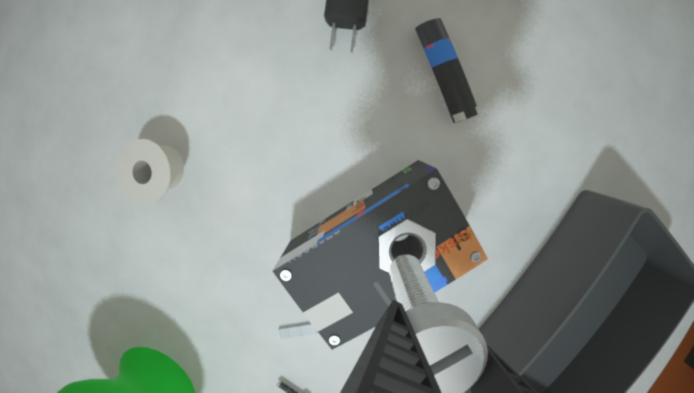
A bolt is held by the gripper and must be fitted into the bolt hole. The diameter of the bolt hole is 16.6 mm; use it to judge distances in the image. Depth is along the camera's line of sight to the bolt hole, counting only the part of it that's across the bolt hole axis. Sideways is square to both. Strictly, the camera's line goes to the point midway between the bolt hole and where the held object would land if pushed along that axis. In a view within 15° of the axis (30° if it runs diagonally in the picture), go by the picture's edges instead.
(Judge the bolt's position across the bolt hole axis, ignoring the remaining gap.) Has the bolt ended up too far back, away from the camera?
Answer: Yes

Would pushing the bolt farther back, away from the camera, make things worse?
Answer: Yes

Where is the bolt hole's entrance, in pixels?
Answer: (407,251)

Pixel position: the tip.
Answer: (405,269)

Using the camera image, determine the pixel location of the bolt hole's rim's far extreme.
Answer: (413,265)

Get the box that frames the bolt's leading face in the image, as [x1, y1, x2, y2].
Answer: [390, 255, 420, 283]

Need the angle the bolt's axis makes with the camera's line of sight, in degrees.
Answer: 22°

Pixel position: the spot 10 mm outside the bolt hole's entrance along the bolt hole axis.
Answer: (410,257)

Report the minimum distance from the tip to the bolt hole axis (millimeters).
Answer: 5.8 mm
